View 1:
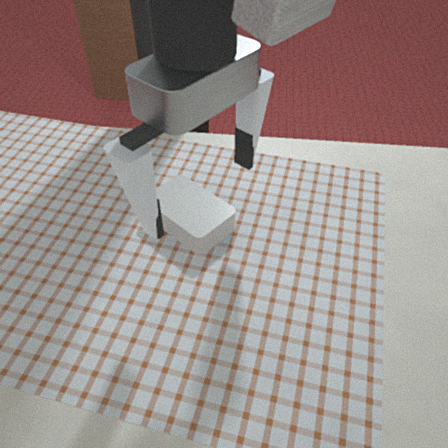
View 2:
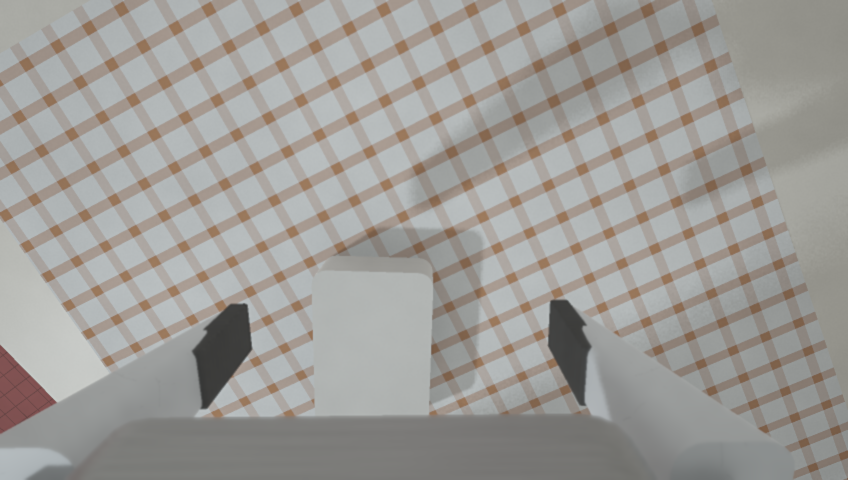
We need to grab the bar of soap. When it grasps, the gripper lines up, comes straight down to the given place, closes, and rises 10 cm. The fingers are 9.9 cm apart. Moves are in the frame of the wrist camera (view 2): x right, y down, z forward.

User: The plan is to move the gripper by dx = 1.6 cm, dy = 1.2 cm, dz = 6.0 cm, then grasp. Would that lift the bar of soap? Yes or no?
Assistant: No

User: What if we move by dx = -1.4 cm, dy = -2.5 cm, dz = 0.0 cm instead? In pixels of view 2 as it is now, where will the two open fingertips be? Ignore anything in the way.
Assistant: [209, 250] and [507, 247]
